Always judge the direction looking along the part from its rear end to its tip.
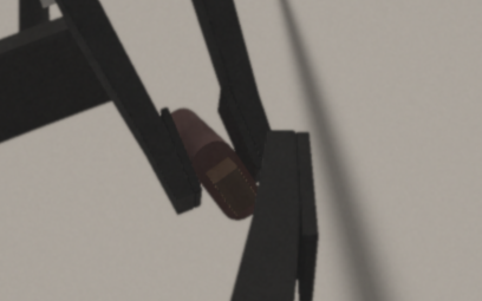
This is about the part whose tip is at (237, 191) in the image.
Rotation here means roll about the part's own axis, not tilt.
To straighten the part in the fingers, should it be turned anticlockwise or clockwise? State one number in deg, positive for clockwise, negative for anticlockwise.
-16.4

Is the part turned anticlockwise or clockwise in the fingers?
clockwise
